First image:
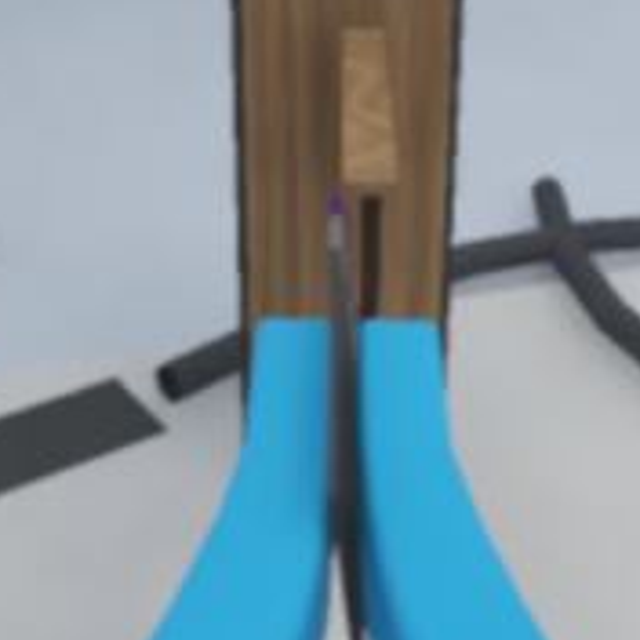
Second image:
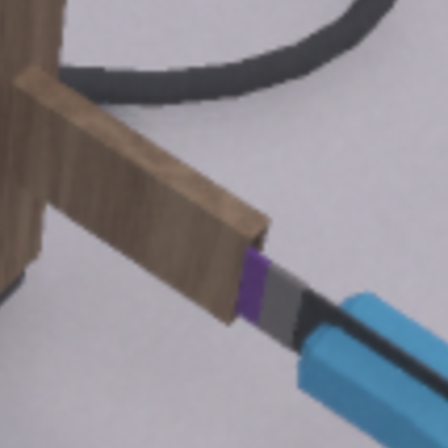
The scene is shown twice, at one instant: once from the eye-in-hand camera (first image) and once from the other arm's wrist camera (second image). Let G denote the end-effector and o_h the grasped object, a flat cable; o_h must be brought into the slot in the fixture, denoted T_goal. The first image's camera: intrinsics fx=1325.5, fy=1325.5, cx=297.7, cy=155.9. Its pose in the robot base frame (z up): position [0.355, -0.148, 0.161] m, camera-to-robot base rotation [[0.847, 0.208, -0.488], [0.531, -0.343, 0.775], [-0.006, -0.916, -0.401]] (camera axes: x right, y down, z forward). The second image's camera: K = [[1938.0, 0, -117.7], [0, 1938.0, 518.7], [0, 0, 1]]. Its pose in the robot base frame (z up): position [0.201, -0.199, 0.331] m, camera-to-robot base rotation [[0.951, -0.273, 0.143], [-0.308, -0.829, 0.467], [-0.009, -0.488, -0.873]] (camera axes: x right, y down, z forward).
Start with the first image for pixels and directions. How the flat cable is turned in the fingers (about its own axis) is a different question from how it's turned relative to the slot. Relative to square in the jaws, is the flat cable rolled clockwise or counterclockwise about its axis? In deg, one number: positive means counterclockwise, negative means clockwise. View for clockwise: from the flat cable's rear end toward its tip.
7
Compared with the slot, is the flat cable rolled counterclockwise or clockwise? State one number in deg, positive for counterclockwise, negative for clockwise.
7
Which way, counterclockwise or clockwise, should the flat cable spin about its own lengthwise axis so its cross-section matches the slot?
Clockwise
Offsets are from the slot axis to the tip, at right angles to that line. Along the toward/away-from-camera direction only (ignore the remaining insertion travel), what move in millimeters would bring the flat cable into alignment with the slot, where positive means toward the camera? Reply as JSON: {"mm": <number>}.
{"mm": -0.7}
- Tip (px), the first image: [346, 280]
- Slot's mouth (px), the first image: [368, 286]
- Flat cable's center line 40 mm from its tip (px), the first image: [348, 580]
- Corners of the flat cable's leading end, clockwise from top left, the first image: [330, 196], [341, 195], [361, 360], [350, 361]
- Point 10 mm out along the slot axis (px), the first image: [370, 342]
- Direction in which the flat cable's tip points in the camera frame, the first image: [0.03, -0.41, 0.91]
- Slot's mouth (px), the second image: [249, 274]
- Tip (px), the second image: [242, 280]
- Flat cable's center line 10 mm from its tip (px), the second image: [298, 318]
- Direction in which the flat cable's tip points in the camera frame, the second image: [-0.75, -0.58, 0.33]
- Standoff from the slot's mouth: 0.2 mm
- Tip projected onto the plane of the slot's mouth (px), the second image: [241, 280]
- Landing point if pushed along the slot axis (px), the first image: [346, 279]
